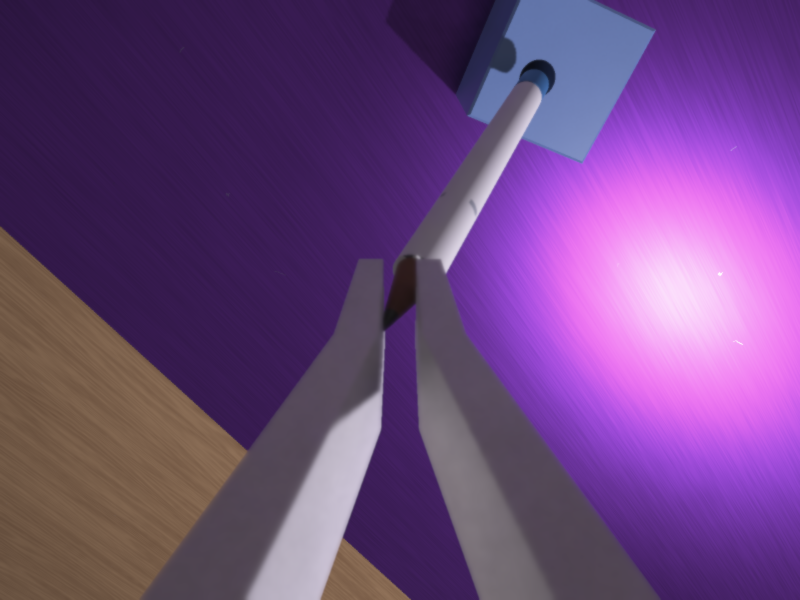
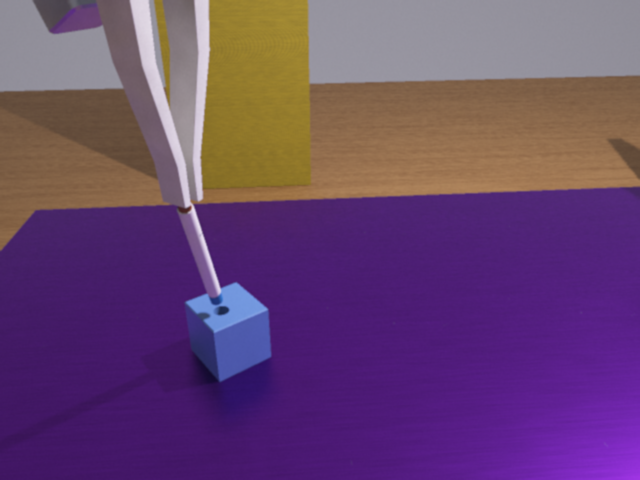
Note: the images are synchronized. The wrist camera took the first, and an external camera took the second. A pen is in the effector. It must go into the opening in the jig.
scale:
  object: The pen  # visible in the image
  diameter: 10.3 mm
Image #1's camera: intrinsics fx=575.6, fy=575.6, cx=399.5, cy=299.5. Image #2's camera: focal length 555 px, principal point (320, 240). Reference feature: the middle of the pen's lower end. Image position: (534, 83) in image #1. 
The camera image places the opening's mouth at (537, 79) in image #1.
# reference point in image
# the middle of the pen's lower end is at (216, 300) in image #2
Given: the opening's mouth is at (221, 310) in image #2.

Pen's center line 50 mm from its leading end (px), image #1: (497, 142)
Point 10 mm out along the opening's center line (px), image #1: (543, 82)
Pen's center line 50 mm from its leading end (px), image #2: (205, 266)
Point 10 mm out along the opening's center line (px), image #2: (220, 300)
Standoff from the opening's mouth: 12 mm
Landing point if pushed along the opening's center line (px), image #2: (218, 312)
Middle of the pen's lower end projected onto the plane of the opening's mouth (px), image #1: (527, 78)
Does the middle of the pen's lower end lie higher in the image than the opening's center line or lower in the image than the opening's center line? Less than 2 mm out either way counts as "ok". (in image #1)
ok
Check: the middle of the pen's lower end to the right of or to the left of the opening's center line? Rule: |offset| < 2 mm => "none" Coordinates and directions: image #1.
Left
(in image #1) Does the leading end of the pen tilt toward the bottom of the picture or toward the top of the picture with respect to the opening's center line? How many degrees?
Up, 12°
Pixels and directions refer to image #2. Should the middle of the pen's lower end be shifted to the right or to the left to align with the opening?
Right
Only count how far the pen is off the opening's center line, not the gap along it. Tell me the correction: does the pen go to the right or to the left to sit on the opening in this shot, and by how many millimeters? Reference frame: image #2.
To the right, 3 millimeters
